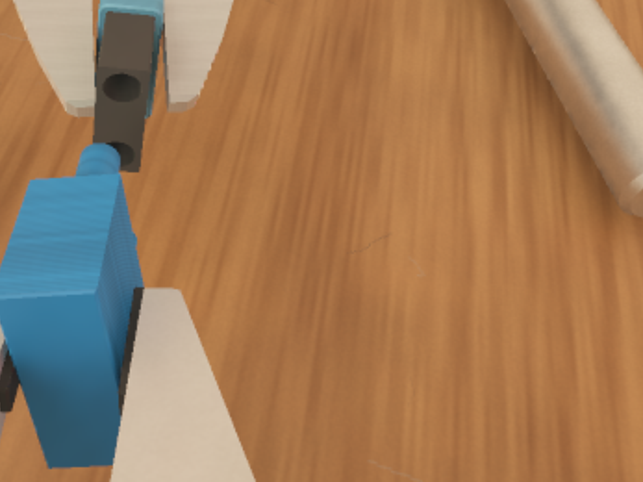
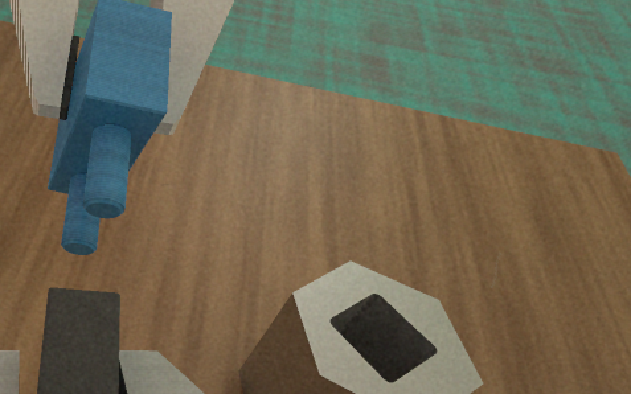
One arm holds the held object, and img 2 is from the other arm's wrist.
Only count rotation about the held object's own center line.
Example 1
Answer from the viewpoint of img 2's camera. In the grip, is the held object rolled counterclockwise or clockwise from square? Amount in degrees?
clockwise, 7°

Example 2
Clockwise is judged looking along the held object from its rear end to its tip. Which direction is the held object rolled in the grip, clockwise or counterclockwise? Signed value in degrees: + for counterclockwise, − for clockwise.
7

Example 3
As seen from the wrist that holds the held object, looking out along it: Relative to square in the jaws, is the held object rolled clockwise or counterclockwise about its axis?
counterclockwise

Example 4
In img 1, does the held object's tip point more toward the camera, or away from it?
away

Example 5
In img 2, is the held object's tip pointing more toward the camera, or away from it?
toward
